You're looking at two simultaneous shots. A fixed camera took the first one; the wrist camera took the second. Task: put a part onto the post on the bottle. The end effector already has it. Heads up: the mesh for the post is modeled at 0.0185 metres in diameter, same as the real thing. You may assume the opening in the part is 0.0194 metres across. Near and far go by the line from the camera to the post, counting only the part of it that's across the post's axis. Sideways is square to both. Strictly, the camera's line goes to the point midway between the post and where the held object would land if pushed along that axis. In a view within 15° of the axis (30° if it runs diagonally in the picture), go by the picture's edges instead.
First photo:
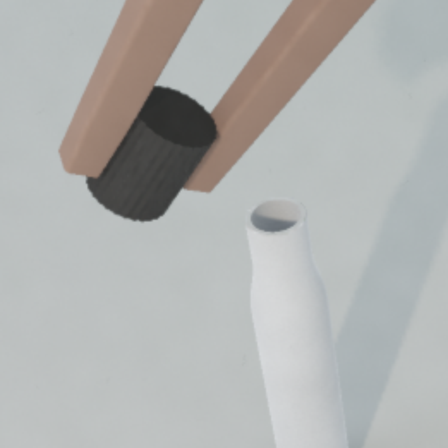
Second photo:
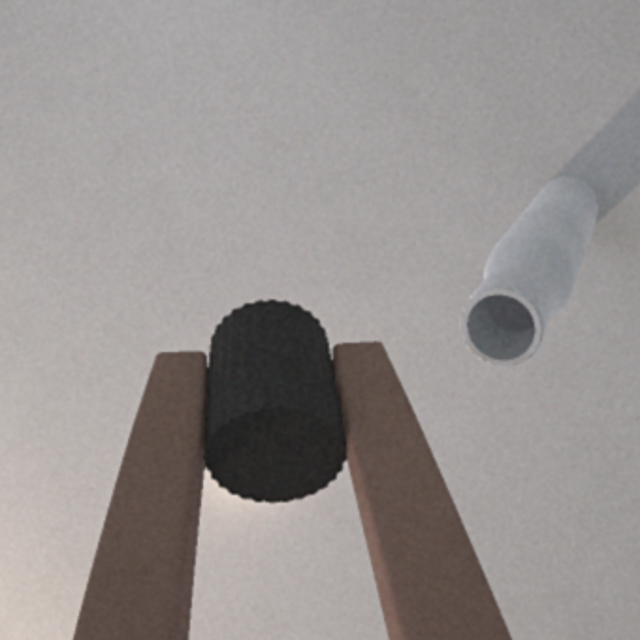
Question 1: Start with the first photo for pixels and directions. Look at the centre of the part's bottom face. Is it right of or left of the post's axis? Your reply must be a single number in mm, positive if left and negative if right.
+39.2
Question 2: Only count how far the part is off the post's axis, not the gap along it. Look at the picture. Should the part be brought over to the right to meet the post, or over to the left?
right
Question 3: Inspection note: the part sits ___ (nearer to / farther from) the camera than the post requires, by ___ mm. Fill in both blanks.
Nearer to, 10.0 mm
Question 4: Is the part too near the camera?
Yes
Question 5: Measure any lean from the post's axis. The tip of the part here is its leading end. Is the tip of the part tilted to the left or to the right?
The tip is tilted to the left.
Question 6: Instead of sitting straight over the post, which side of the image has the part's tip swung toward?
Left
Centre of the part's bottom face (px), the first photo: (127, 190)
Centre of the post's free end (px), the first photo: (276, 215)
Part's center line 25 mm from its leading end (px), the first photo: (168, 128)
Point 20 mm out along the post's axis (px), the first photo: (268, 165)
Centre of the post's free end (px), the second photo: (500, 328)
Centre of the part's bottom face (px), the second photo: (269, 348)
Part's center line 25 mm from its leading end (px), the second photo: (274, 438)
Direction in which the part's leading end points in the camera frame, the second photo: [-0.08, -0.56, 0.83]
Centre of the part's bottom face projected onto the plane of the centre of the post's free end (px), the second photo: (331, 301)
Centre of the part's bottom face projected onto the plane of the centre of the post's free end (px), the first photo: (145, 263)
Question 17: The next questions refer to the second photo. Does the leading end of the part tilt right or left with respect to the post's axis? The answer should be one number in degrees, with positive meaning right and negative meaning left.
-32
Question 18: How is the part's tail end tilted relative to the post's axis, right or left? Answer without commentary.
Right
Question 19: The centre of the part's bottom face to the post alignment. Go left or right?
Right
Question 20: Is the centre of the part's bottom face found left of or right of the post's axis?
Left
